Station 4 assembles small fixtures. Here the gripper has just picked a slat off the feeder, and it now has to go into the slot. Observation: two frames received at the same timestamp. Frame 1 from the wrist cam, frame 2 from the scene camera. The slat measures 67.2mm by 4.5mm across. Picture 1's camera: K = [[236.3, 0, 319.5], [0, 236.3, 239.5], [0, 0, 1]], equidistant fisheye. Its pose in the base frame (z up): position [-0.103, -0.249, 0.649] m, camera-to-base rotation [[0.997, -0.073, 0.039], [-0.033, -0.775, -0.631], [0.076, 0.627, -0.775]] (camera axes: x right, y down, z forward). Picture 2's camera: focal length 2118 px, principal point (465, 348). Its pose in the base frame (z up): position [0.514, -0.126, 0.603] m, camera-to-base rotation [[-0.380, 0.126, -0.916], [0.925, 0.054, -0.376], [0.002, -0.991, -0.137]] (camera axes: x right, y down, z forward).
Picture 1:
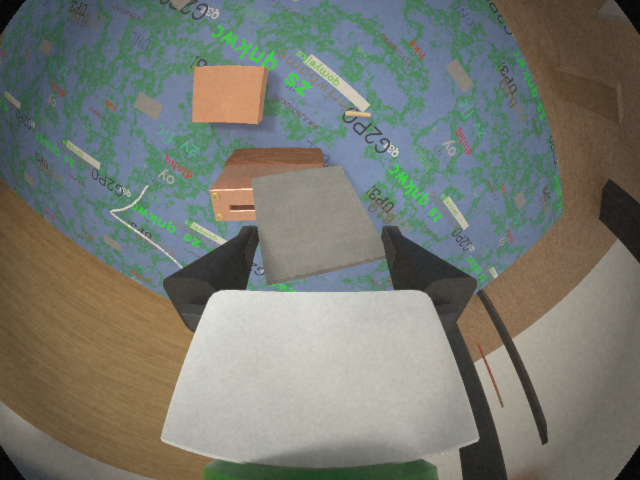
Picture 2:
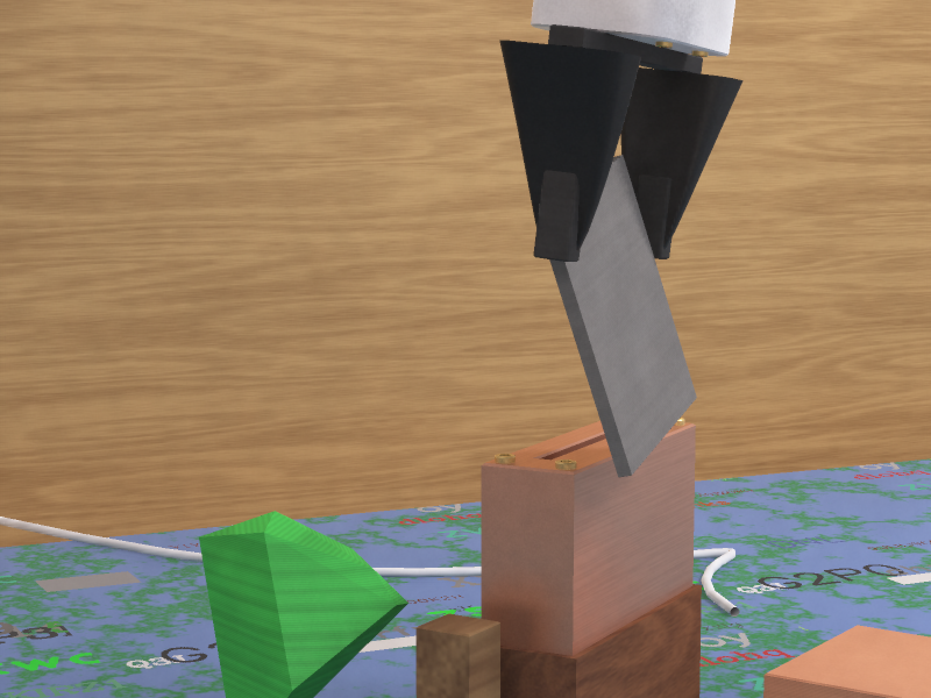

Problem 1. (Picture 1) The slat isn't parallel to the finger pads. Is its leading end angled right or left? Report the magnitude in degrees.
left, 16°
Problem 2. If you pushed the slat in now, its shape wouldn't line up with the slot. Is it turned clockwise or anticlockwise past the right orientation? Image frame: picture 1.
It's turned anticlockwise past it.
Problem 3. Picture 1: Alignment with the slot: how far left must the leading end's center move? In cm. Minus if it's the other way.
1.84
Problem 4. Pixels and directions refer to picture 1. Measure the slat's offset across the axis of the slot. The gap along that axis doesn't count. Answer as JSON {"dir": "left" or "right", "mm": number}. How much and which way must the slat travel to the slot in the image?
{"dir": "left", "mm": 18.4}
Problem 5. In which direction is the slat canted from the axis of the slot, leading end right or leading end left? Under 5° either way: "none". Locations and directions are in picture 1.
left
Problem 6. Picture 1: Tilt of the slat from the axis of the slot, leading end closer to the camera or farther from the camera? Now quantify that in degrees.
closer, 12°
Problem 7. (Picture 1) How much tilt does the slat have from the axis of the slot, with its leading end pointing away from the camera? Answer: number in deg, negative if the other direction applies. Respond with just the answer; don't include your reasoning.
-12
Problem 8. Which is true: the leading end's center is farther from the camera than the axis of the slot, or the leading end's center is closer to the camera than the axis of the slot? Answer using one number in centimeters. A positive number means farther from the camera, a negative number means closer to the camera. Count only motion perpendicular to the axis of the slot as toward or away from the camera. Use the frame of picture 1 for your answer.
-3.82
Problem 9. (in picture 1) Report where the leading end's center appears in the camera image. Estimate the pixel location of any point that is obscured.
(296, 173)
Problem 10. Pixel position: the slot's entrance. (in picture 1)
(268, 207)
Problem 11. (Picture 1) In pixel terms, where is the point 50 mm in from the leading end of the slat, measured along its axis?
(314, 222)
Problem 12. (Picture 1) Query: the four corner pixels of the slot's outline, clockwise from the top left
(229, 205), (308, 205), (308, 210), (230, 210)
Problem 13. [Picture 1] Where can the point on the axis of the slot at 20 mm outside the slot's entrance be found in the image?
(266, 221)
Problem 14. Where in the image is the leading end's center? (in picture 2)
(659, 436)
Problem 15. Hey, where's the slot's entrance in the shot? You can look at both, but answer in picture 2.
(587, 441)
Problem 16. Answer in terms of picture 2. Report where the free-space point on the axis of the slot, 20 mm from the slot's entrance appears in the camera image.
(588, 381)
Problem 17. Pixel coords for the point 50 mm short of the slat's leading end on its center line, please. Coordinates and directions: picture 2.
(612, 286)
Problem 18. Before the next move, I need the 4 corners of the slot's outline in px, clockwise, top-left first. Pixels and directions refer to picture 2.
(535, 457), (622, 425), (635, 426), (550, 459)
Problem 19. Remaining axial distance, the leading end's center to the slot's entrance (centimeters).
0.85 cm
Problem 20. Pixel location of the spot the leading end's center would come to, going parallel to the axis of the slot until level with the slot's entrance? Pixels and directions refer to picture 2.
(659, 463)
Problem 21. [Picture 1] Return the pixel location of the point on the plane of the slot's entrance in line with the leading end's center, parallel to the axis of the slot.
(296, 169)
